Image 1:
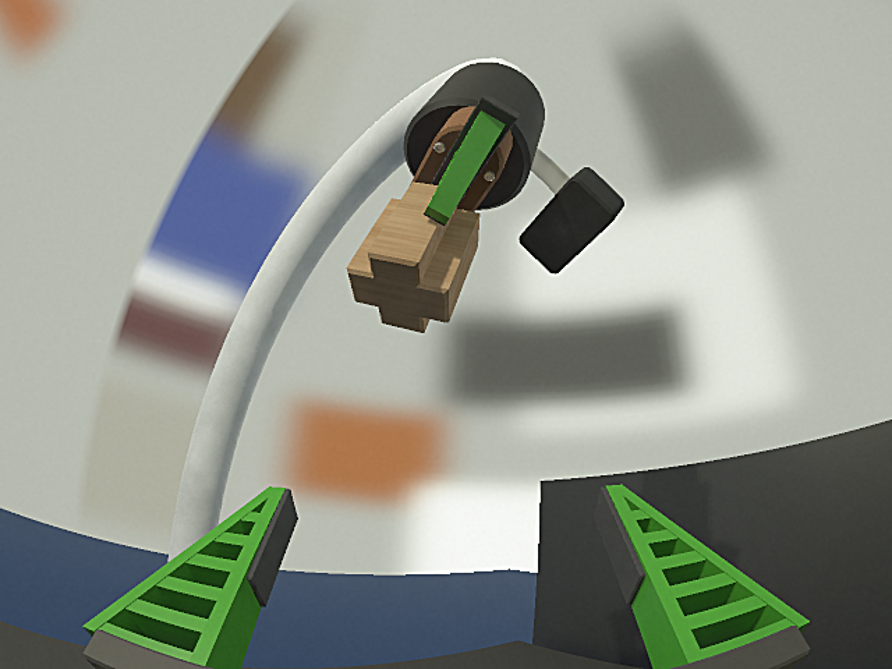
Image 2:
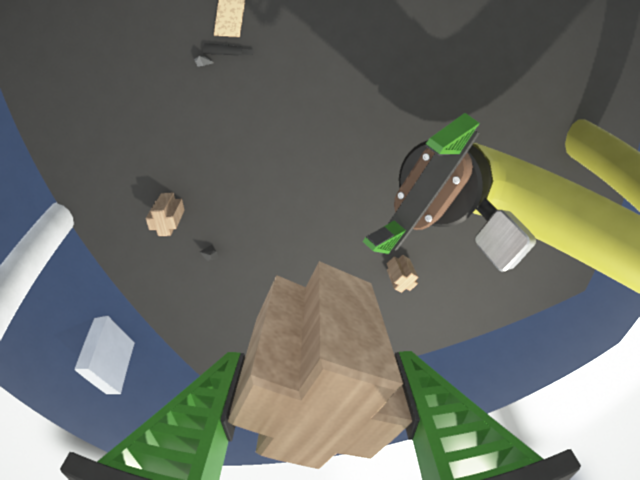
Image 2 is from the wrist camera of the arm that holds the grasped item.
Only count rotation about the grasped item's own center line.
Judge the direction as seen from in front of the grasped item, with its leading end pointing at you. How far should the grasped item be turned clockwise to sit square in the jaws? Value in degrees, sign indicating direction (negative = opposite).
+25.6

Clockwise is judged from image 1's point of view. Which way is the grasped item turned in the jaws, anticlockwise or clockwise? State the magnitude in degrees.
25.6 degrees anticlockwise

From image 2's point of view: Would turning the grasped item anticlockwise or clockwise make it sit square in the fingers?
Anticlockwise
